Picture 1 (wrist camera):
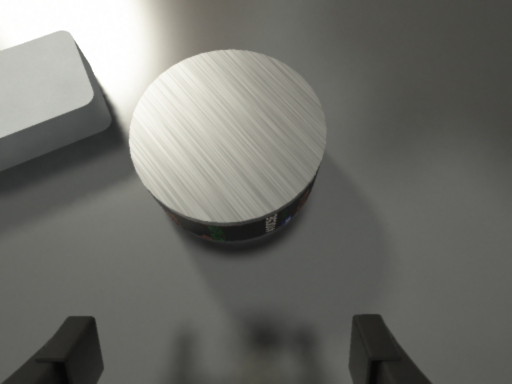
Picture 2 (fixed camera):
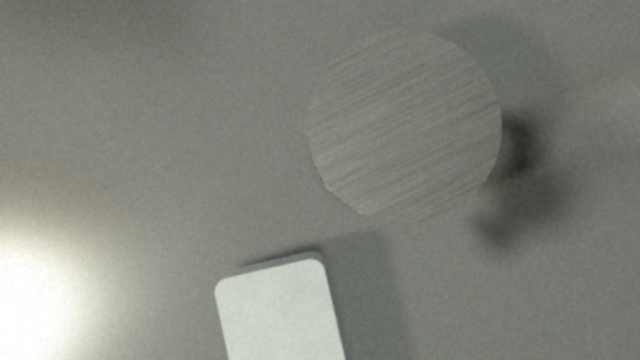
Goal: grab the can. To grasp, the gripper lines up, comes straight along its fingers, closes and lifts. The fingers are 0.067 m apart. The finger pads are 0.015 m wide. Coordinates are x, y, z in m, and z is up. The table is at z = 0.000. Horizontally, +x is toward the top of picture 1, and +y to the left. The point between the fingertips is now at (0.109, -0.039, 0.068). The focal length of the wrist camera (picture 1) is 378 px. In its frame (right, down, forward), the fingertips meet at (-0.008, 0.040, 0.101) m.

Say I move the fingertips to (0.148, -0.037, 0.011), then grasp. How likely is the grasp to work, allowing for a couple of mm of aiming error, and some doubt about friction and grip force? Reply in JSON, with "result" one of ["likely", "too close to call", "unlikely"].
{"result": "unlikely"}

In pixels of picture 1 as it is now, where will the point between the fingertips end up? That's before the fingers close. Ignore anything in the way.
(233, 246)
